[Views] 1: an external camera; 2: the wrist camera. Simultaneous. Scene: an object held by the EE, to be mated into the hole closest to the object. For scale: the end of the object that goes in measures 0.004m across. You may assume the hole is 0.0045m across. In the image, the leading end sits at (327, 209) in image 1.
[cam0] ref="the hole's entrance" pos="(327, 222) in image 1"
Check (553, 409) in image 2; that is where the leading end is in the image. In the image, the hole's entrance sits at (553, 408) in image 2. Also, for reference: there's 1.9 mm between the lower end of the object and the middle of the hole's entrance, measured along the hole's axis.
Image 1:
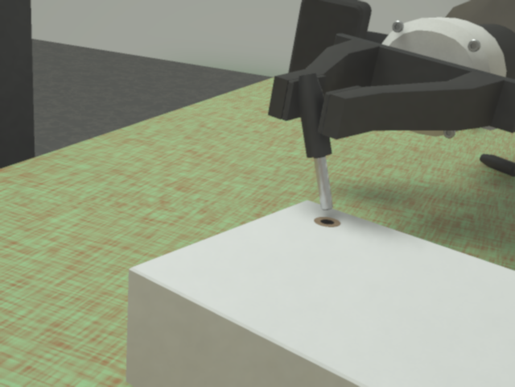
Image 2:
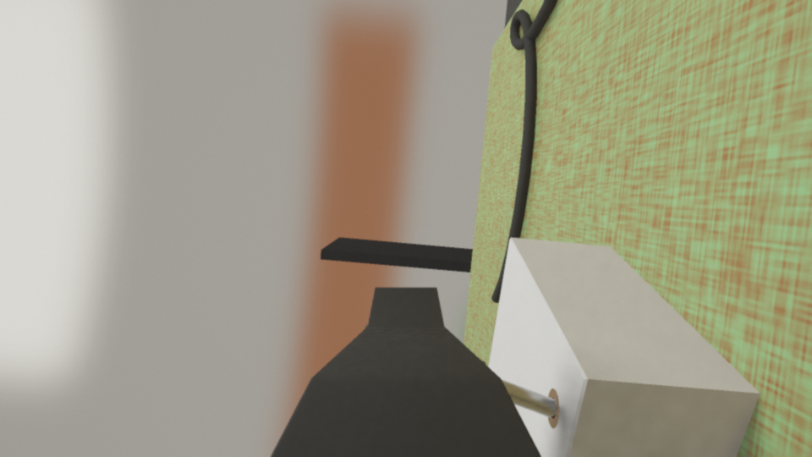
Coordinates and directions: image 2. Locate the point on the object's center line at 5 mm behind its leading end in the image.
(532, 401)
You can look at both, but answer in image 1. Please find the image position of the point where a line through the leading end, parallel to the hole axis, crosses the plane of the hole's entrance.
(326, 214)
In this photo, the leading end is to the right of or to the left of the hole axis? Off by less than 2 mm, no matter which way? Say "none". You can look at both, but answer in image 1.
none
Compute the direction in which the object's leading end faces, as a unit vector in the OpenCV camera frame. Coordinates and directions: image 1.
[0.16, 0.97, 0.16]
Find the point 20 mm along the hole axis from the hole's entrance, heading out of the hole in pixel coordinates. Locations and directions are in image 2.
(465, 401)
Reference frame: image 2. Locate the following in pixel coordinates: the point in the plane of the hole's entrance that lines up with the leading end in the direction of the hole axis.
(562, 409)
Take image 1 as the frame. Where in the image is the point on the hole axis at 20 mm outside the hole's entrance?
(335, 162)
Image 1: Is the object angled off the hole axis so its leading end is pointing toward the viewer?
Yes
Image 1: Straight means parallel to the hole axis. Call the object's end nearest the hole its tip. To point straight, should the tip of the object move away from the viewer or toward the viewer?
away
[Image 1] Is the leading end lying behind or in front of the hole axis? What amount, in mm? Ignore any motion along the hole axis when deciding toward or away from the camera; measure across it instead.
6.4 mm behind
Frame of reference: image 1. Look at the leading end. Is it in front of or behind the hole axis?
Behind
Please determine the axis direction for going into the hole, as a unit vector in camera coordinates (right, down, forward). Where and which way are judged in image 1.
[-0.09, 0.94, 0.33]
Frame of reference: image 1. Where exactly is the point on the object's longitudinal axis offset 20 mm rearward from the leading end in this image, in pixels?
(318, 149)
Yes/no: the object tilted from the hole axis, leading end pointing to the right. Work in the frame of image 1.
Yes
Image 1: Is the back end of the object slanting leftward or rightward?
It slants leftward.
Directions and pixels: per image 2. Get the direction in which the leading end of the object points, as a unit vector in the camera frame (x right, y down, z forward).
[0.92, 0.37, 0.10]
